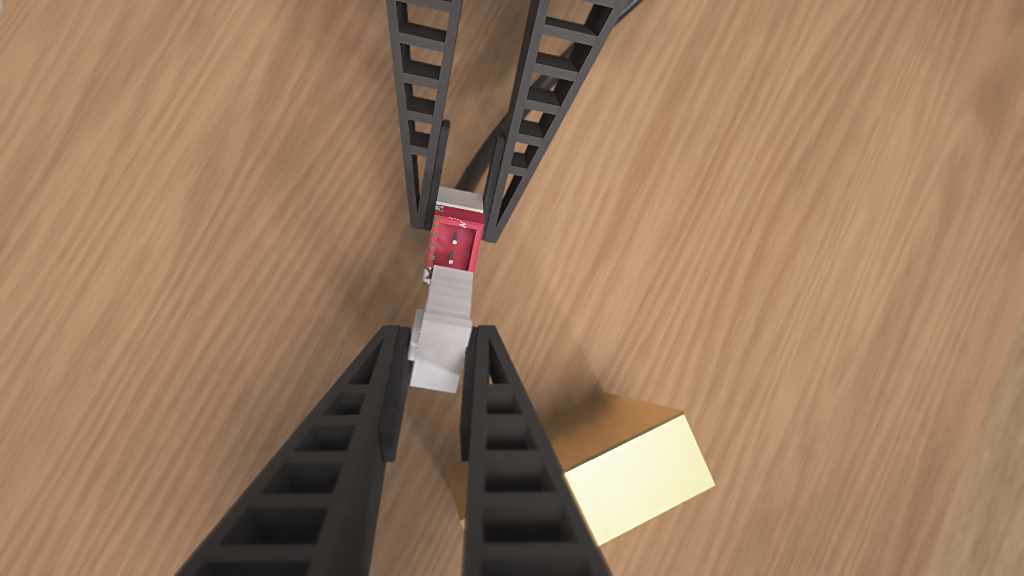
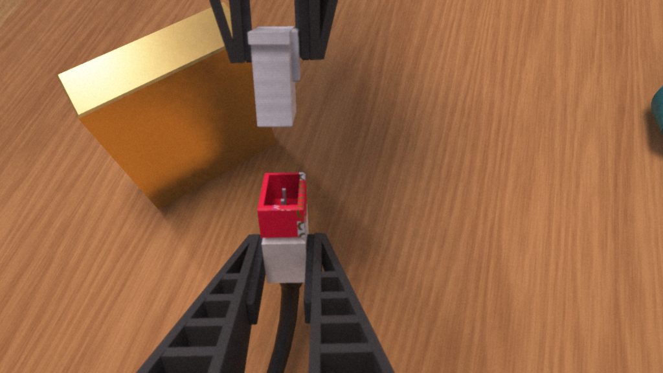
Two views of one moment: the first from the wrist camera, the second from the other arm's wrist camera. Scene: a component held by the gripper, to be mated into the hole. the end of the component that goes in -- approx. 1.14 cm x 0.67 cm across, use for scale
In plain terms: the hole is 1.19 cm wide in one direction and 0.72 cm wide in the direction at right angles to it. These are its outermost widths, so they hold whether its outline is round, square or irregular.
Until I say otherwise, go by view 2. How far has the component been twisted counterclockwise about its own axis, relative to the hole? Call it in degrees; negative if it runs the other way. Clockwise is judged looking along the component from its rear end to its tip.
-0.7
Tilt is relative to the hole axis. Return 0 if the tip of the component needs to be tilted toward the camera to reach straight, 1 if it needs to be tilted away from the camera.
1
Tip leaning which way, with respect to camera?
Toward the camera.
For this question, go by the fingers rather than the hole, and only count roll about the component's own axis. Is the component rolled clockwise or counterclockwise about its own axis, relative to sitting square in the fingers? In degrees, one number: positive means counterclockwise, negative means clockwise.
-12.8
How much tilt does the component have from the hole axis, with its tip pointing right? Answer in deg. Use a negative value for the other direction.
-1.6
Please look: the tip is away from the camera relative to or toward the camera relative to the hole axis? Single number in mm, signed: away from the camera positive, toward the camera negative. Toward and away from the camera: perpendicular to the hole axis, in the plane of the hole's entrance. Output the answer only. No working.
1.6
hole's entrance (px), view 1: (452, 254)
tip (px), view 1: (447, 295)
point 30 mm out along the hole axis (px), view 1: (447, 321)
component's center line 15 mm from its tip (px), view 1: (441, 348)
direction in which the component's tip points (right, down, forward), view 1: [-0.01, -0.54, 0.84]
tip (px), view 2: (278, 119)
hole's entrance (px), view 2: (282, 189)
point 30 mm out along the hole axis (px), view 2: (270, 54)
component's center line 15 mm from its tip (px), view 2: (273, 42)
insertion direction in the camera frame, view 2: [0.01, 0.82, 0.57]
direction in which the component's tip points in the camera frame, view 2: [0.01, 0.91, 0.42]
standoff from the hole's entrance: 16.2 mm
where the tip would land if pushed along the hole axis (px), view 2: (283, 185)
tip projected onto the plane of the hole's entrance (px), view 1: (450, 262)
